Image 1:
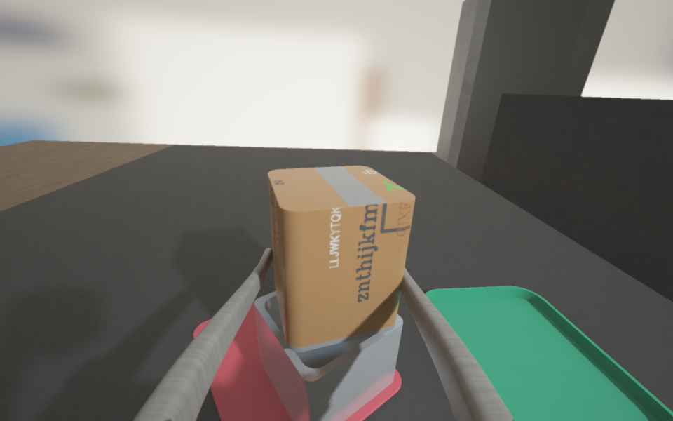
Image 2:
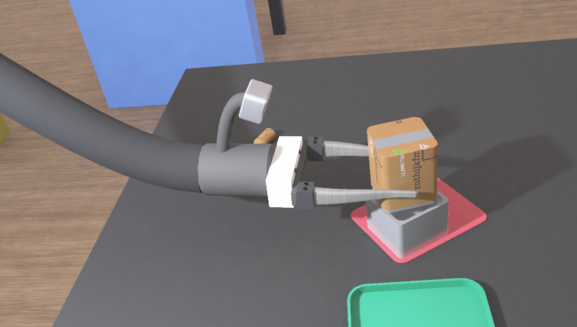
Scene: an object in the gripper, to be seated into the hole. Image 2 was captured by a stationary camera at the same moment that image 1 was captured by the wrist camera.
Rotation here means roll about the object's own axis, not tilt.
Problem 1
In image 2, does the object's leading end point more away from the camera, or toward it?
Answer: Away
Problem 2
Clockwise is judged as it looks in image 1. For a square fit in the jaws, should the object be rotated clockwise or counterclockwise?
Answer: Clockwise
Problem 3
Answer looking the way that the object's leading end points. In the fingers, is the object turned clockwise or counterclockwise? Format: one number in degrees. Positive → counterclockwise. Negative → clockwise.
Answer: 17.9
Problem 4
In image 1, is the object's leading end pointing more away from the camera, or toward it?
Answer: Away
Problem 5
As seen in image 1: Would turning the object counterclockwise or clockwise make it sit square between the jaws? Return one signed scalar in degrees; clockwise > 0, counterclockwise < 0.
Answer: 17.9
